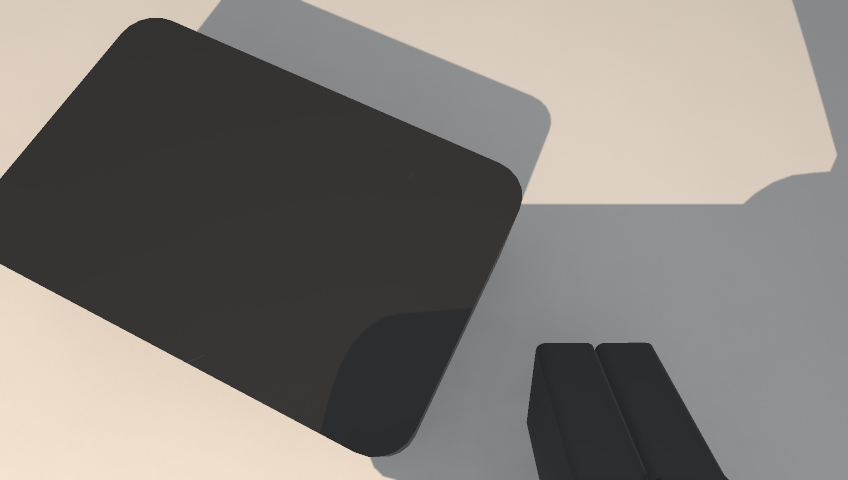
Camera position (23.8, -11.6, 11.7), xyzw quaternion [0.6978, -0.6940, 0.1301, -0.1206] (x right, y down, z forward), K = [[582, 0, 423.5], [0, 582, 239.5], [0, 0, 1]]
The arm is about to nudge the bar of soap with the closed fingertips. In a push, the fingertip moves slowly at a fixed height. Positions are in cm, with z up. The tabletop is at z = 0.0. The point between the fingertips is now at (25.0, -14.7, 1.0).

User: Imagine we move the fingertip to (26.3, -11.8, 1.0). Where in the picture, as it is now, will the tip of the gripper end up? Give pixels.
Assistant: (428, 312)

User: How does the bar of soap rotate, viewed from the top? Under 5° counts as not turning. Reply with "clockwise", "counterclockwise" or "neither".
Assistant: neither

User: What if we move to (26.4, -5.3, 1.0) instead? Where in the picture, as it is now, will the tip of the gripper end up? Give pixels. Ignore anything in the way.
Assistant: (79, 305)
